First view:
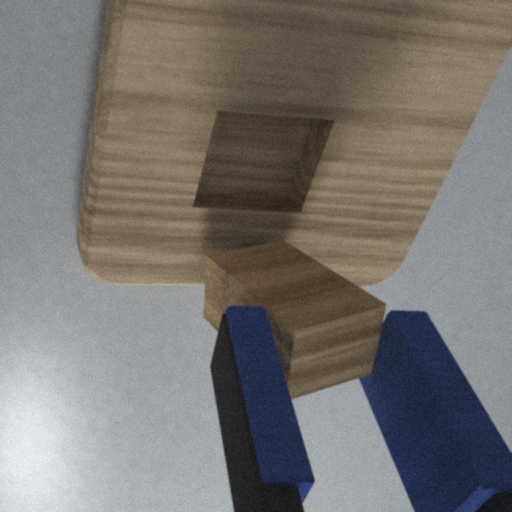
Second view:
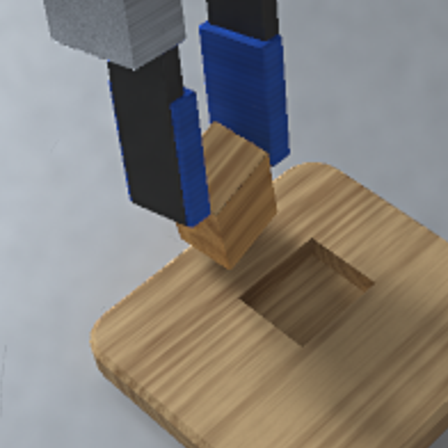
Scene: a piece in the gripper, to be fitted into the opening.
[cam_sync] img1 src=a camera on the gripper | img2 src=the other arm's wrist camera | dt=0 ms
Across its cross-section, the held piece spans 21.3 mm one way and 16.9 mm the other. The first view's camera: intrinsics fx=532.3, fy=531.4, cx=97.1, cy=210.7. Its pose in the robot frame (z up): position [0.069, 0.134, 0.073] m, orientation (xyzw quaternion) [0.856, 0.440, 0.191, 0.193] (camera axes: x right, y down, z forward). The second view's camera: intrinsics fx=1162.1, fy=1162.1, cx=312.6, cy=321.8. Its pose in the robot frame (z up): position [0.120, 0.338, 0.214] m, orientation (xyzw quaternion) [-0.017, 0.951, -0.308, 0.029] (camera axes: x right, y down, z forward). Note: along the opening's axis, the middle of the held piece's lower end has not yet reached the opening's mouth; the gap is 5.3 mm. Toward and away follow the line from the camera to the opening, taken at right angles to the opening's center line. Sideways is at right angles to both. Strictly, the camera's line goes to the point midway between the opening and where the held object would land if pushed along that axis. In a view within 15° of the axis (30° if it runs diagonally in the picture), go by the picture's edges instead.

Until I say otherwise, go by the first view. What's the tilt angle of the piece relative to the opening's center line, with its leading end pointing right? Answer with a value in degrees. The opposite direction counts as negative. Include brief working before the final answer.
Leading end at (242, 277)
30 mm back along its center line: (330, 348)
If it were straight, that would be at (301, 369)
The difference has a component of 36.1 px right
At about 5.15 px/mm, that's 36.1 / 5.15 = 7.0 mm
Its back end leans asin(7.0 / 30) = 13° that way, so its leading end points left
Answer: -13
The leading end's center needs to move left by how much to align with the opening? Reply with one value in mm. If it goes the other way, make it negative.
-19.7
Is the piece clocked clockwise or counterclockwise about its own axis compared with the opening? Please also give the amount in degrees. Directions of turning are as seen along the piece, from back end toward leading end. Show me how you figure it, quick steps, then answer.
Across its leading end, its midline runs from (239, 307) to (244, 247)
Matched to the opening, that would run from (236, 307) to (248, 246)
So it's rolled about 8° counterclockwise
Answer: counterclockwise, 8°
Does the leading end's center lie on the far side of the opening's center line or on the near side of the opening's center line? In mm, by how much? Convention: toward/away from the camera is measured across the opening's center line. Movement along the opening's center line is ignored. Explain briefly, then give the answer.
The first view: leading end at (242, 277), opening at (262, 164)
The second view: leading end at (229, 226), opening at (307, 290)
Let g be the gap along the axis, d the offset away from the first view's camera, and s the offset to the right in the first view
s ≈ -19.7 mm
In the first view it looks 17.1 mm out along the axis: 0.59 g + 0.8 d + 0.11 s = 17.1
In the second view it looks -19.6 mm across the axis (right is positive): -1.0 d - 0.02 s = -19.6
Solving: g = 5.5 mm, d = 20.0 mm
Answer: far side, 20.0 mm
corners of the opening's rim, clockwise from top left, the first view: (217, 110), (334, 120), (300, 211), (192, 207)
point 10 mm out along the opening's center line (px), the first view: (281, 184)
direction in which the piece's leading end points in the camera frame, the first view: [-0.34, -0.35, 0.87]
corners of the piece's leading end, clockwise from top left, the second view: (228, 182), (277, 212), (230, 271), (181, 239)
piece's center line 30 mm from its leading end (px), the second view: (216, 170)
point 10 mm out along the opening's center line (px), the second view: (305, 267)
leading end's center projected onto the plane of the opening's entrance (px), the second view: (231, 238)
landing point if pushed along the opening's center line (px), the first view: (234, 265)
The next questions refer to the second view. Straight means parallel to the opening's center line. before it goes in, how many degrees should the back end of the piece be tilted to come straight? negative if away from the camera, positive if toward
-13°
